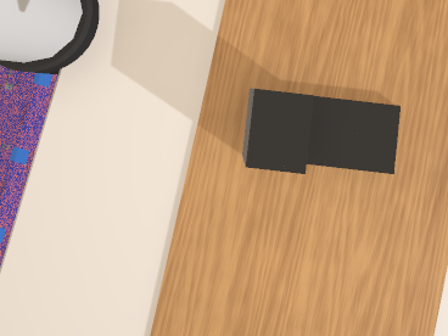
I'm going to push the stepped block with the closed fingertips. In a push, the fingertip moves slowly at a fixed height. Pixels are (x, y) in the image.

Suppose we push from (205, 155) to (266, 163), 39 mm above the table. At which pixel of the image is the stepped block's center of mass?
(293, 129)

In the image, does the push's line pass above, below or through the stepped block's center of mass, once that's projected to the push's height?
Below it

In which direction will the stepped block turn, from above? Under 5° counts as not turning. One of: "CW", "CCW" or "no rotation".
CCW
